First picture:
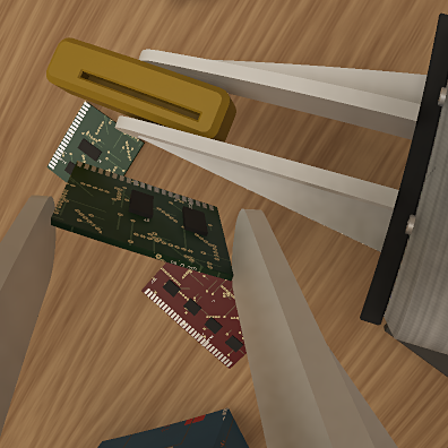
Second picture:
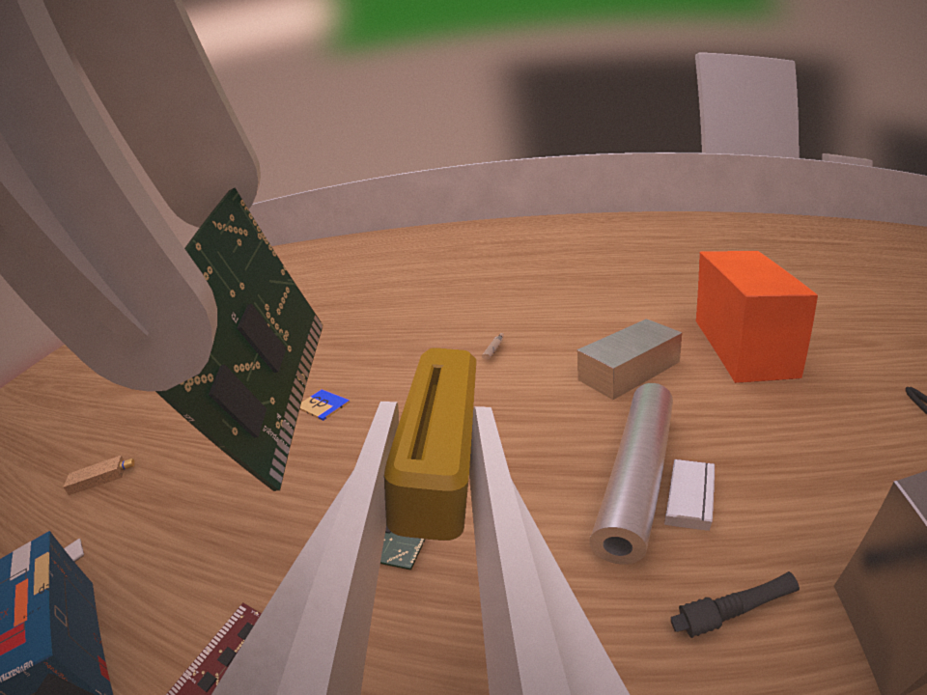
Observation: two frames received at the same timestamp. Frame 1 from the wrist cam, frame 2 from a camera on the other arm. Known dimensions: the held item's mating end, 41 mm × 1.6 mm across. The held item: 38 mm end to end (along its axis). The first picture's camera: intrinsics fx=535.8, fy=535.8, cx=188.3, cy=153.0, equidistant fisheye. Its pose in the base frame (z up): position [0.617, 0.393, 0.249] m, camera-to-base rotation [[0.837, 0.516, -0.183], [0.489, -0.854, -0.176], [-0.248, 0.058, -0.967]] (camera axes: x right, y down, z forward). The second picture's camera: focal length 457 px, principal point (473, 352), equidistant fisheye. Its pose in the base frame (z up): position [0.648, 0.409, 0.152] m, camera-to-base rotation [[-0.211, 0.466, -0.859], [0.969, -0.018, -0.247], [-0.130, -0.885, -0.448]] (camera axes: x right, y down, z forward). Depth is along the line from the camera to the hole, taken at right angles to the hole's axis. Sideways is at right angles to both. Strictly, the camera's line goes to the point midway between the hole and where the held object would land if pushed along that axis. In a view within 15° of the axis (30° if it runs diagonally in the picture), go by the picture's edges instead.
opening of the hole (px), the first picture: (136, 93)
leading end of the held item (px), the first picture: (147, 186)
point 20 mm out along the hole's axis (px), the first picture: (113, 75)
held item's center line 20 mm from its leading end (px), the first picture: (145, 216)
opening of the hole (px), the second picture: (428, 404)
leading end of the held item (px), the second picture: (300, 398)
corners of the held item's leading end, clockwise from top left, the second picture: (317, 327), (323, 326), (281, 490), (274, 490)
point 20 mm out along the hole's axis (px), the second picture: (431, 323)
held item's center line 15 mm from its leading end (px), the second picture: (258, 350)
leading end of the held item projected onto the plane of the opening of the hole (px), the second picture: (304, 433)
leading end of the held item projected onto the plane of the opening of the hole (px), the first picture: (155, 189)
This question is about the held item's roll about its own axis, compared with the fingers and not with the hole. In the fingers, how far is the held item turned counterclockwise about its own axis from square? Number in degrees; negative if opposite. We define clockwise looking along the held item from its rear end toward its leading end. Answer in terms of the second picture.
-15.5
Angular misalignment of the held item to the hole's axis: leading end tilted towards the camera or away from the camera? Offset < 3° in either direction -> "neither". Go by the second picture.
away
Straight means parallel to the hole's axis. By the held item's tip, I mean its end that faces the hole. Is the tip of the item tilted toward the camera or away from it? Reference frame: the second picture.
away
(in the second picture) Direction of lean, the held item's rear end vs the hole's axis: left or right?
left
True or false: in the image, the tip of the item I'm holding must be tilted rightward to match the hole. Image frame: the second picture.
False
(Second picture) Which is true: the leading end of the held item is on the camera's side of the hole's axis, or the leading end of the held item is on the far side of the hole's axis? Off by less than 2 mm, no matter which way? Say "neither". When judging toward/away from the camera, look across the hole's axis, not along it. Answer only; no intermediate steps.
camera's side
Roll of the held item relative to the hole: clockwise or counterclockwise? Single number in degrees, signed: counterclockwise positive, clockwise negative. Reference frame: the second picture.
0.0
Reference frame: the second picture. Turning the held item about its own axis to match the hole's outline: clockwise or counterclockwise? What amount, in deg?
0.0°
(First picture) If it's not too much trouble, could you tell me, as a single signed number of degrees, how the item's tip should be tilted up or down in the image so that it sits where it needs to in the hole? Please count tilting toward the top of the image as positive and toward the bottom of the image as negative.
-14.9°
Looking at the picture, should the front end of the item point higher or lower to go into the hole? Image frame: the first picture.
lower
